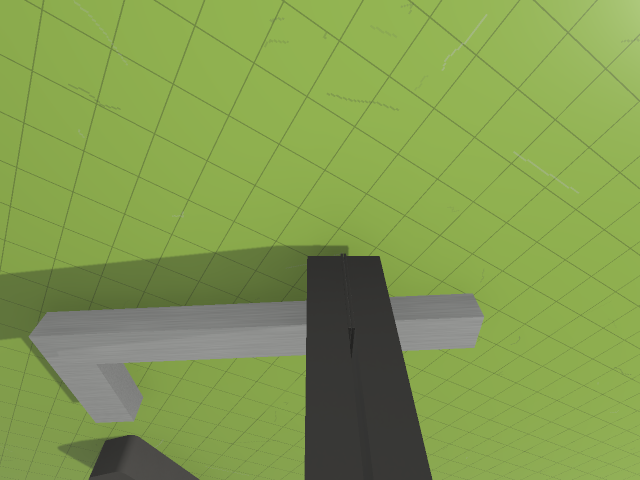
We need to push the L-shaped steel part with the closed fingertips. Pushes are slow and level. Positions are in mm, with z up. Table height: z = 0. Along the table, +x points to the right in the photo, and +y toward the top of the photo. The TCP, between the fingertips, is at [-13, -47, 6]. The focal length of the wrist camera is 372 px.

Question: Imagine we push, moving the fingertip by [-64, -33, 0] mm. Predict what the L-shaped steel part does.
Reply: It slides along with almost no turn.

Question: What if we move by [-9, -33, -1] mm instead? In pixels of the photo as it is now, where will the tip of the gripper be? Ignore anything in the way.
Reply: [314, 343]

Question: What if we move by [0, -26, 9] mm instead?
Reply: [340, 352]
